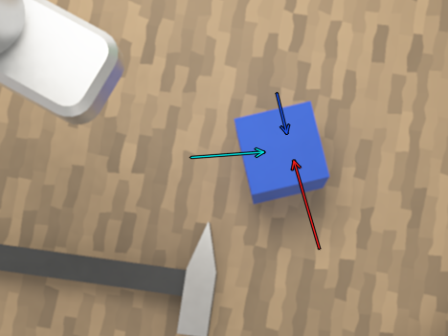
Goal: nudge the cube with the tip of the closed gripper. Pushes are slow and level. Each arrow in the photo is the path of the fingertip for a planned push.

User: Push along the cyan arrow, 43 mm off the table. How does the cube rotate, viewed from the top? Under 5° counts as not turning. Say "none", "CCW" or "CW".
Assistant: none

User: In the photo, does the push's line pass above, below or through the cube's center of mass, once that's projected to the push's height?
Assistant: Through it

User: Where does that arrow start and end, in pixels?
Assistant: From (191, 157) to (263, 152)
